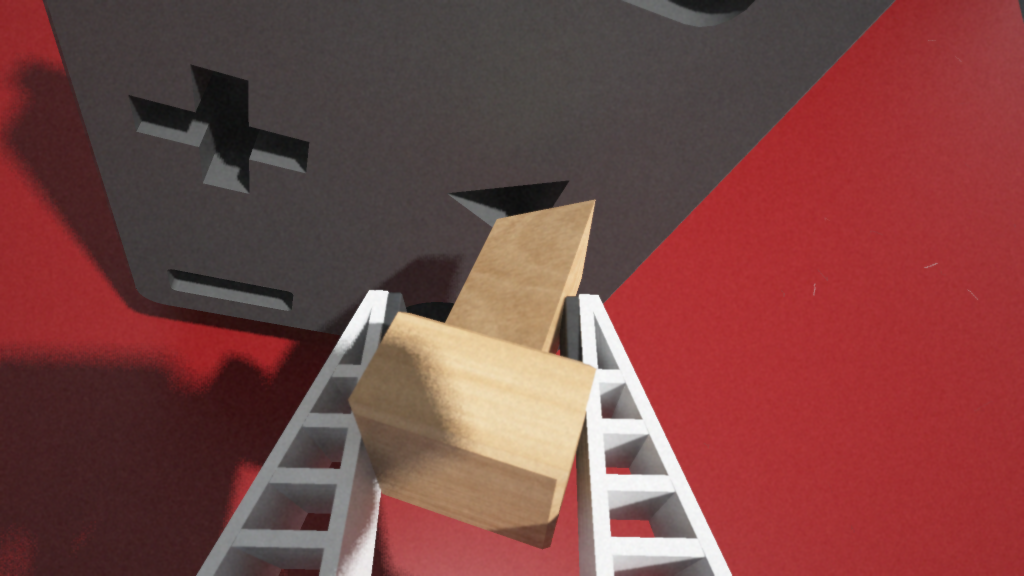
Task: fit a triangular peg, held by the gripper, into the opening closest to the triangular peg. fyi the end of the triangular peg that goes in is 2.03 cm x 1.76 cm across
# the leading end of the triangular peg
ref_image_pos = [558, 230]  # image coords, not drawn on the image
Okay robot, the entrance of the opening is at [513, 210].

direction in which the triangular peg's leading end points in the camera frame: [0.31, -0.72, 0.62]
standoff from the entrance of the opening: 12 mm
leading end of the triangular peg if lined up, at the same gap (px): [512, 258]
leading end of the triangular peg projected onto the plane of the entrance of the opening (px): [556, 180]
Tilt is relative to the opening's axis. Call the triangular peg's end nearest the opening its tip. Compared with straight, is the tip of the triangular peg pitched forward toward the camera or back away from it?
The tip is pitched back away from the camera.
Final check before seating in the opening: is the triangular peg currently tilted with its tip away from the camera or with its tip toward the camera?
It is tilted with its tip 8° away from the camera.
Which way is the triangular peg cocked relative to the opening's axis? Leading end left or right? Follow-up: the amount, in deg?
17° right
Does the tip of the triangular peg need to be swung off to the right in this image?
No.
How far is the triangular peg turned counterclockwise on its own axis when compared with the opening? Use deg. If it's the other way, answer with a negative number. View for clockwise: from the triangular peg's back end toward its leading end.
+20
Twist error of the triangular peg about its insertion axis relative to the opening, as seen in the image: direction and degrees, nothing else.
counterclockwise 20°
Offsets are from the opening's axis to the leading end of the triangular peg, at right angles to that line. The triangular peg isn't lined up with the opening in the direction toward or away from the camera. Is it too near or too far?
Too near
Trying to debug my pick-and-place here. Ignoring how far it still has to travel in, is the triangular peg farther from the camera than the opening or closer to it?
Closer
